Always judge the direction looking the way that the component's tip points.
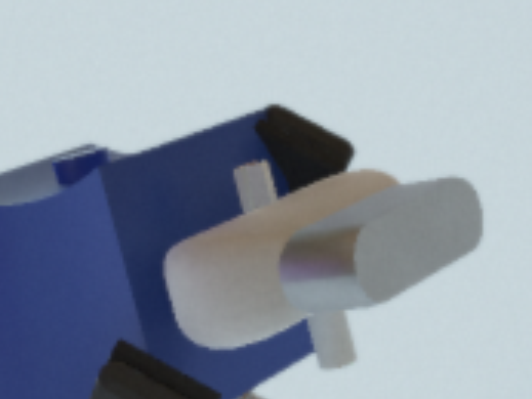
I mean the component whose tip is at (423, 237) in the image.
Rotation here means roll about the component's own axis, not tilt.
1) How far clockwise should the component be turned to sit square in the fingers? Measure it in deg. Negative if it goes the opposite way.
28
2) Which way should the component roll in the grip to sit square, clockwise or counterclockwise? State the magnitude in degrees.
28° clockwise
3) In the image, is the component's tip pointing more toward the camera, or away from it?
Toward
